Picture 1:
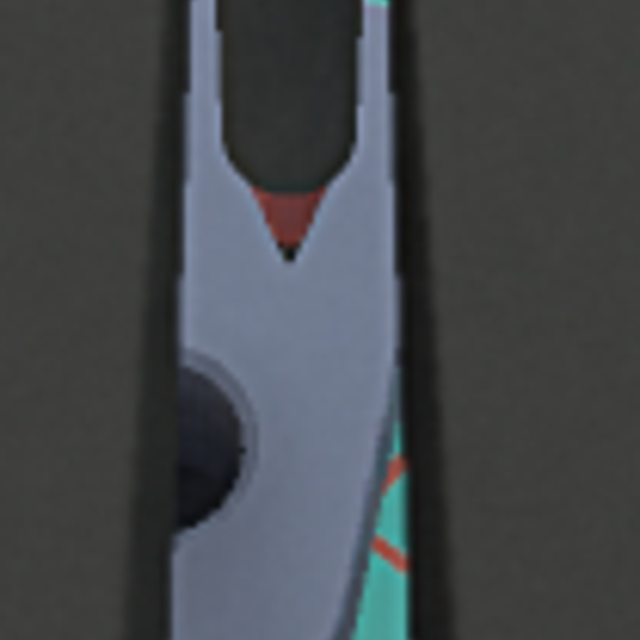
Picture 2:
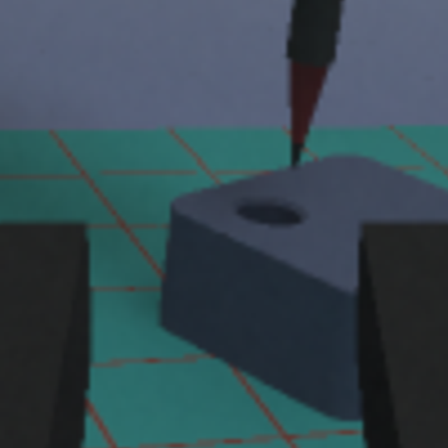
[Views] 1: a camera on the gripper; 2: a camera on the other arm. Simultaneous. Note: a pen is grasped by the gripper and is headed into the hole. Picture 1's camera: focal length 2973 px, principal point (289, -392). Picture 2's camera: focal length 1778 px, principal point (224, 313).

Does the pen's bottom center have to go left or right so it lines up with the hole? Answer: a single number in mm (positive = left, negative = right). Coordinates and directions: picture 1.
+8.9
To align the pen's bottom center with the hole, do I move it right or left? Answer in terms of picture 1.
Left
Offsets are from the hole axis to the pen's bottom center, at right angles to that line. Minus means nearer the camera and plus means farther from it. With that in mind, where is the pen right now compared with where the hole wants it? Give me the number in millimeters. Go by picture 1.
+7.0 mm
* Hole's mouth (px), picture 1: (156, 443)
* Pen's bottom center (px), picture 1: (289, 257)
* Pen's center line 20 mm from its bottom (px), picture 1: (289, 119)
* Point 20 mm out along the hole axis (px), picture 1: (144, 328)
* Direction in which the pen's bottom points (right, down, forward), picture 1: [0.00, 0.56, 0.83]
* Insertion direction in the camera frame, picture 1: [0.00, 0.56, 0.83]
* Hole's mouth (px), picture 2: (269, 210)
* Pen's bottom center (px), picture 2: (294, 167)
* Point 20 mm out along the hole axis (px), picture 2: (285, 98)
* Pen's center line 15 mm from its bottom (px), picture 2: (307, 78)
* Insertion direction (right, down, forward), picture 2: [-0.12, 0.90, 0.42]
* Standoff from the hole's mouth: 12.2 mm
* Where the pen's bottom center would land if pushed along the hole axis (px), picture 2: (284, 237)
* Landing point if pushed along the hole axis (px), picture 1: (289, 328)
